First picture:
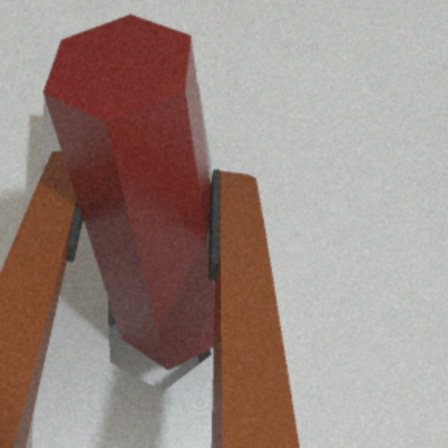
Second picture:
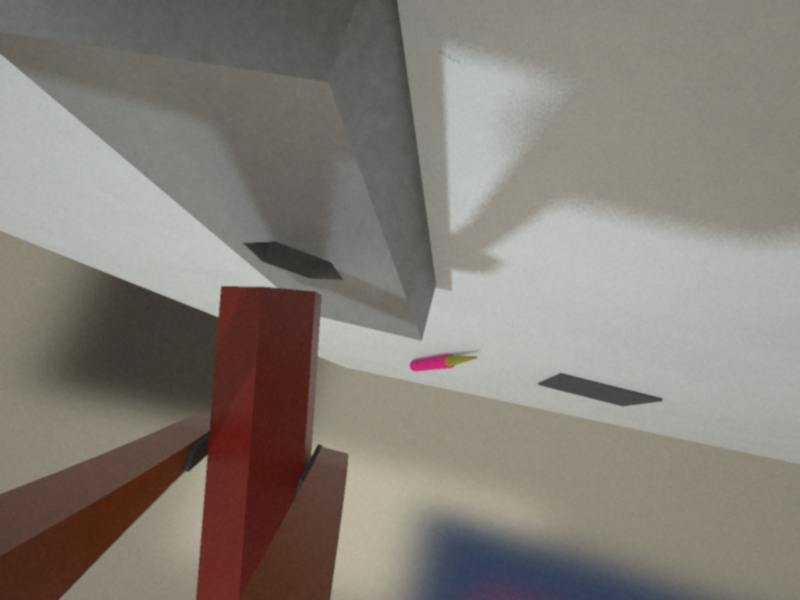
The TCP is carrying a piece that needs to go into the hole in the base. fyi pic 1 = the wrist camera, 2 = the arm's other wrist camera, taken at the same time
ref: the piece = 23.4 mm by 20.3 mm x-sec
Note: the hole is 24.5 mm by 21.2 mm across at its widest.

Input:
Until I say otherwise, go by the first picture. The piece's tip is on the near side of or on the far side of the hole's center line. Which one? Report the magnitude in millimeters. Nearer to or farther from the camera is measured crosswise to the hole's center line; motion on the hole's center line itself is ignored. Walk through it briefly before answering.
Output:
The first picture: tip at [173, 312], hole at [158, 327]
The second picture: tip at [274, 290], hole at [294, 261]
Let g be the gap along the axis, d the offset away from the first picture's camera, and s the offset to the right in the first picture
s ≈ 2.4 mm
In the first picture it looks 3.4 mm out along the axis: 0.3 g + 0.95 d - 0.02 s = 3.4
In the second picture it looks 7.7 mm out along the axis: 0.97 g + 0.25 d + 0.02 s = 7.7
Solving: g = 7.6 mm, d = 1.2 mm
So: Far side, 1.2 mm

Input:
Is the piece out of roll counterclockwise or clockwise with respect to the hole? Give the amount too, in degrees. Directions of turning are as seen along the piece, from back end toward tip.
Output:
Clockwise, 11°

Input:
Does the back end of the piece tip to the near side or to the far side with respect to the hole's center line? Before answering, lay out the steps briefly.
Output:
Tip at [173, 312]
50 mm back along its center line: [137, 148]
If it were straight, that would be at [200, 200]
The difference has a component of 41.3 px to the far side
At about 5.75 px/mm, that's 41.3 / 5.75 = 7.2 mm
Its back end leans asin(7.2 / 50) = 8° that way, so its tip points to the near side
So: Far side
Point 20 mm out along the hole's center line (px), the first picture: [165, 293]
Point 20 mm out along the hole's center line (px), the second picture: [266, 345]
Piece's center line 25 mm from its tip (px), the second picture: [266, 401]
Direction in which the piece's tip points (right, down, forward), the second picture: [0.05, -1.00, 0.07]
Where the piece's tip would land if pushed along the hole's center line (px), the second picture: [284, 260]
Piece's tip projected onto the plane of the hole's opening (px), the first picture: [170, 324]
